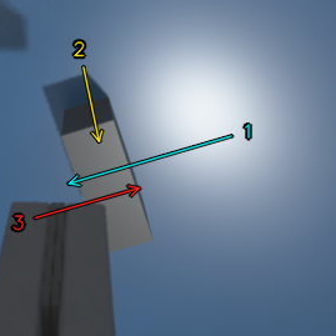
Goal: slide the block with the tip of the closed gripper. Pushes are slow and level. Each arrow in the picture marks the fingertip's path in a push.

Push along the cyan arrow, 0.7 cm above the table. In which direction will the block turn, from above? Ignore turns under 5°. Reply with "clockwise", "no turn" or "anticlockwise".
clockwise
